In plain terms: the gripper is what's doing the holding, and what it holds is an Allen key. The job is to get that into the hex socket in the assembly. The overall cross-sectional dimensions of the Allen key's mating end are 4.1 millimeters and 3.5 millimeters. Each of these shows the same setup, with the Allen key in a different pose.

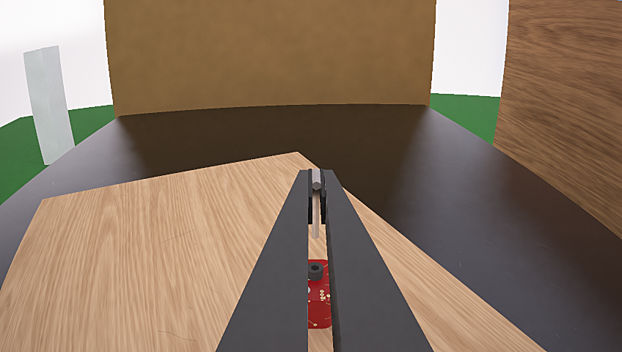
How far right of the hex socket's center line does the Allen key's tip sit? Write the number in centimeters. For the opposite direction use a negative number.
0.00

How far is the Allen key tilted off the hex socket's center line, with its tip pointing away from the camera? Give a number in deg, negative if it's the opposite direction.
0

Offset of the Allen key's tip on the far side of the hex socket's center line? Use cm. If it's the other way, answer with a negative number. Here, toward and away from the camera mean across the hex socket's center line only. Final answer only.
0.00

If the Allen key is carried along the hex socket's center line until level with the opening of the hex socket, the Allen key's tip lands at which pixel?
(314, 267)

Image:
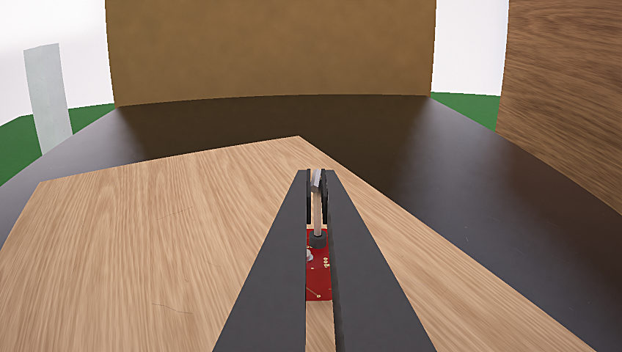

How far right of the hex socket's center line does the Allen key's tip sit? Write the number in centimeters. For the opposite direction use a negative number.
-0.01

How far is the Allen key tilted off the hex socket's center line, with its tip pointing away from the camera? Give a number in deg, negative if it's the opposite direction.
5

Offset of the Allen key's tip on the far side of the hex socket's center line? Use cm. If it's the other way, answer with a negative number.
-0.01

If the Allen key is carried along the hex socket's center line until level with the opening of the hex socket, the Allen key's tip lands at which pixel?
(317, 234)

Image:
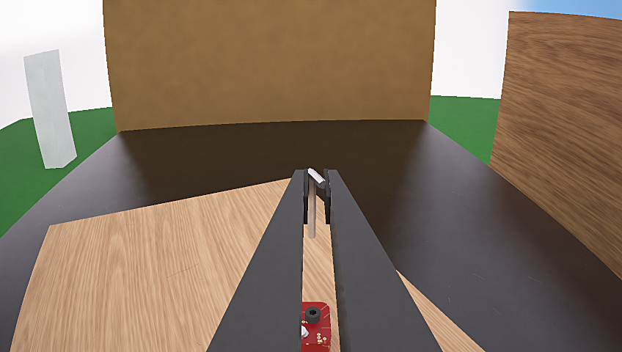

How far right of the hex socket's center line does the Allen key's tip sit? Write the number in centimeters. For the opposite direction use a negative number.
-0.08

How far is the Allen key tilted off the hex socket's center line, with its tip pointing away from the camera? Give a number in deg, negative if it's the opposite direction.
0

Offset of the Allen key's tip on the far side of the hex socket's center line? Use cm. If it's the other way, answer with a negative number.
0.30

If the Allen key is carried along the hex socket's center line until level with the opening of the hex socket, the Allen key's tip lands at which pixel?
(311, 308)

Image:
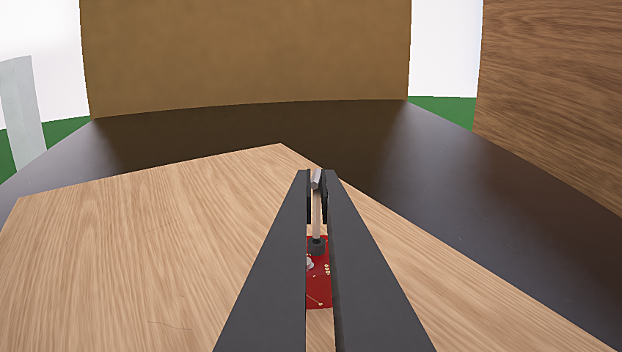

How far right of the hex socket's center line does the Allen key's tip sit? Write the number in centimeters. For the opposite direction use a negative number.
-0.02

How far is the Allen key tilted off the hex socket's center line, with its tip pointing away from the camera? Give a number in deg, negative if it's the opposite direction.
1

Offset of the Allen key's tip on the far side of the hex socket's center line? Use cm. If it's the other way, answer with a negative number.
0.15

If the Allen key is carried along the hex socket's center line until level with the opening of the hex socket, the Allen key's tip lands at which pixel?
(316, 239)

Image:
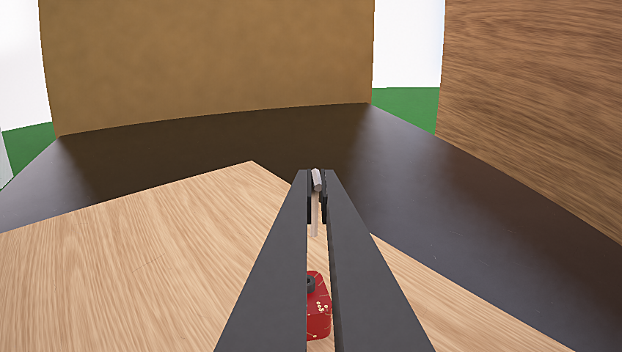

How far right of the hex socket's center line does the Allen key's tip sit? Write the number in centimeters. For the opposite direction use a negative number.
0.35

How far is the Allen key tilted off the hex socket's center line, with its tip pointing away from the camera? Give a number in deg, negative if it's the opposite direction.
3

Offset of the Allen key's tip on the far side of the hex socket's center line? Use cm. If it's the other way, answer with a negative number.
0.53

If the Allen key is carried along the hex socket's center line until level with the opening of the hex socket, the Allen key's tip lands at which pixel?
(313, 273)

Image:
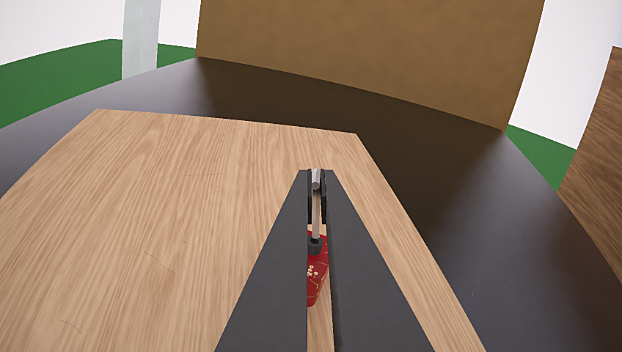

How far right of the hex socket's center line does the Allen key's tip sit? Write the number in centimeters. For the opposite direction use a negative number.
0.02

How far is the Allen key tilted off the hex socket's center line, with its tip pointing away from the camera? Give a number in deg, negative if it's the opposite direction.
-2

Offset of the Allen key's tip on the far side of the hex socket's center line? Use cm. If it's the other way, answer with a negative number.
0.15

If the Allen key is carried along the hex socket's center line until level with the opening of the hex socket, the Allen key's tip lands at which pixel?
(315, 238)

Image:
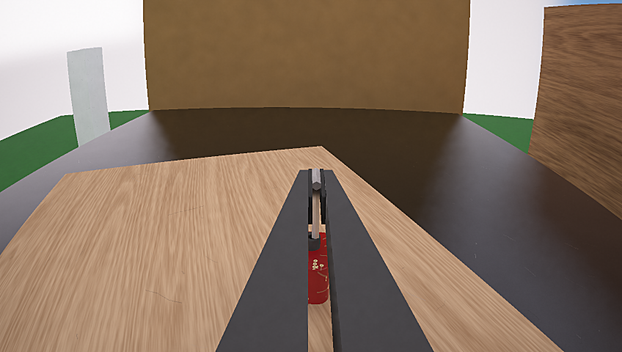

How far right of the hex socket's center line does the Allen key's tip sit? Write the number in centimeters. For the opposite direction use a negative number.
0.19

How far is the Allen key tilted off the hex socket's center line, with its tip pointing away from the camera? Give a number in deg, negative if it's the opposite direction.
3

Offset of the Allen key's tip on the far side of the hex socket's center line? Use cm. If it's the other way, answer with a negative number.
-0.09

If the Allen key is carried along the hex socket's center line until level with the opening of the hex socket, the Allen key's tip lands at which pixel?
(315, 237)
